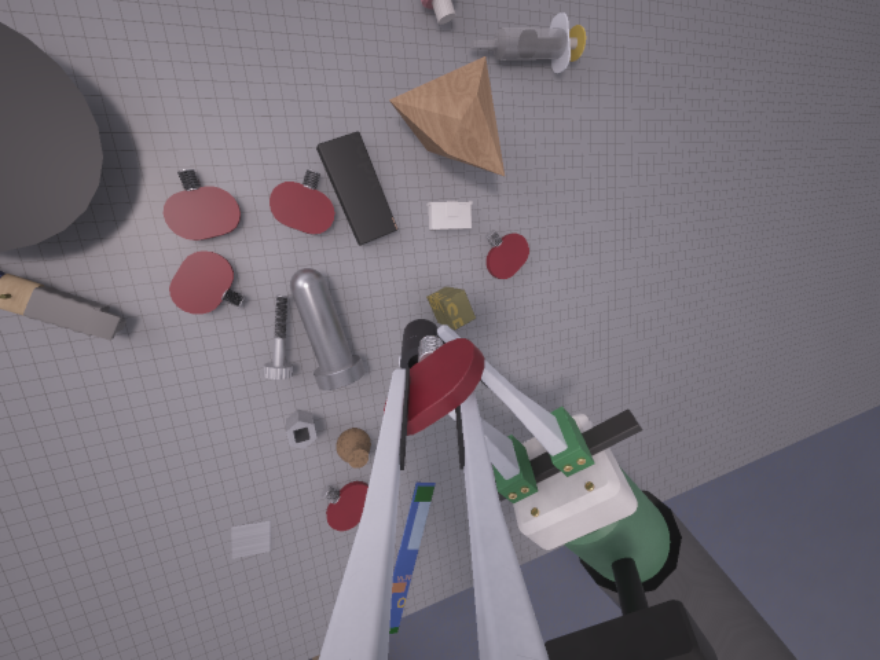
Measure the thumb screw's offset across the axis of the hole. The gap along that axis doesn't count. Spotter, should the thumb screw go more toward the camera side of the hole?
No
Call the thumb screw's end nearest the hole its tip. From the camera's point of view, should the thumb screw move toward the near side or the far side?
Toward the far side.
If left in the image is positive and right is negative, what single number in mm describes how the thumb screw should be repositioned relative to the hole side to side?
+4.4 mm
